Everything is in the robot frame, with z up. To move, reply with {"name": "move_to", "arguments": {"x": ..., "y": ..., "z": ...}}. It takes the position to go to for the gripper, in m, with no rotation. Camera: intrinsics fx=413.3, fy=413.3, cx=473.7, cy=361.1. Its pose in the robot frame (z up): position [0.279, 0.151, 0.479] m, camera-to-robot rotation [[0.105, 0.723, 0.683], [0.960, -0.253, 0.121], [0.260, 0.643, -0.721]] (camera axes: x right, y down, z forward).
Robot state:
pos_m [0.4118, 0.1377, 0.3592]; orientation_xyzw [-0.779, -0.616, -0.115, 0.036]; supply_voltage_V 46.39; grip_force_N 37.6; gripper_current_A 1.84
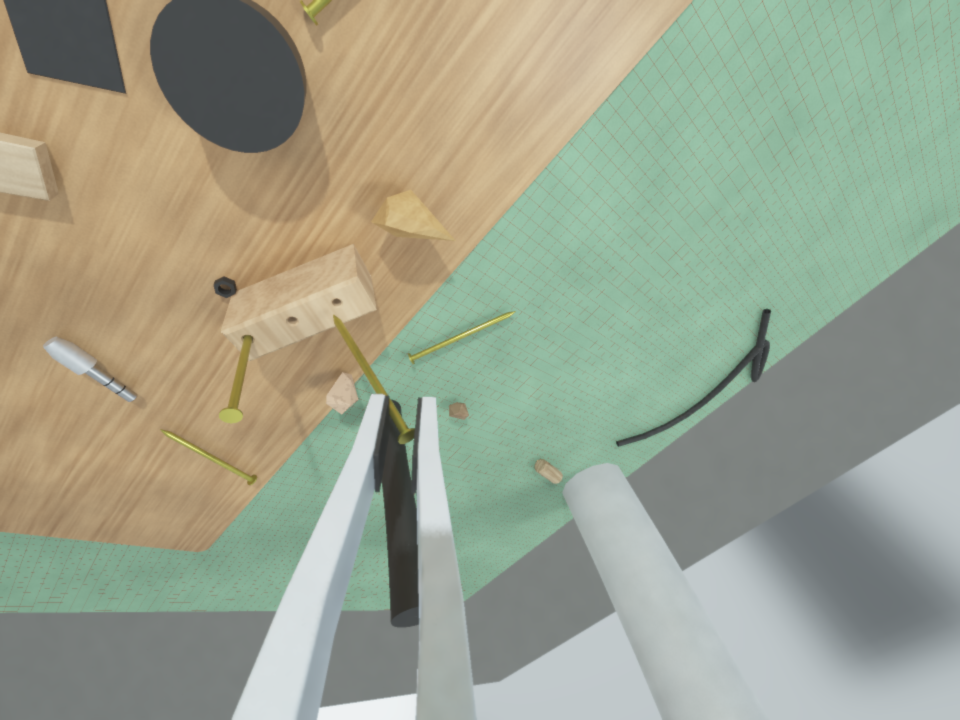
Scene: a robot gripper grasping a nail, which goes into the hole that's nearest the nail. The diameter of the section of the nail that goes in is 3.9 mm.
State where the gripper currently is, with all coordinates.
[0.4118, 0.1377, 0.3592]

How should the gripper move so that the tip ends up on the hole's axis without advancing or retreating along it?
{"name": "move_to", "arguments": {"x": 0.4089, "y": 0.1405, "z": 0.3592}}

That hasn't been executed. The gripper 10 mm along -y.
{"name": "move_to", "arguments": {"x": 0.4118, "y": 0.1277, "z": 0.3592}}
